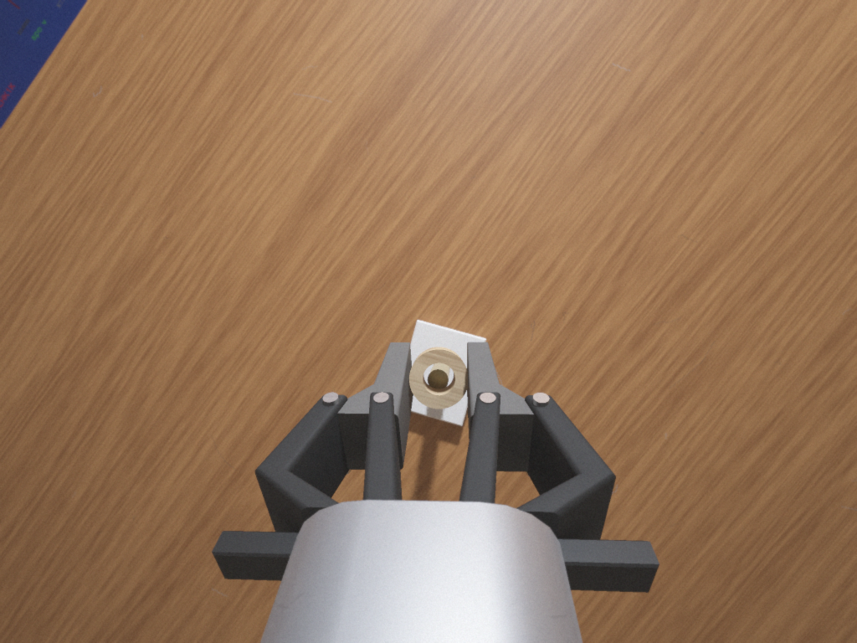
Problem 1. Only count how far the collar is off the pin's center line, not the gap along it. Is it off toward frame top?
Yes
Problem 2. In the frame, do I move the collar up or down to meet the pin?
down
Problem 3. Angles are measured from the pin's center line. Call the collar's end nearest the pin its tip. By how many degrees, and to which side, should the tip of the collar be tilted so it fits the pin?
3.1° to the right
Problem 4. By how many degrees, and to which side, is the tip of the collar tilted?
3.1° to the left
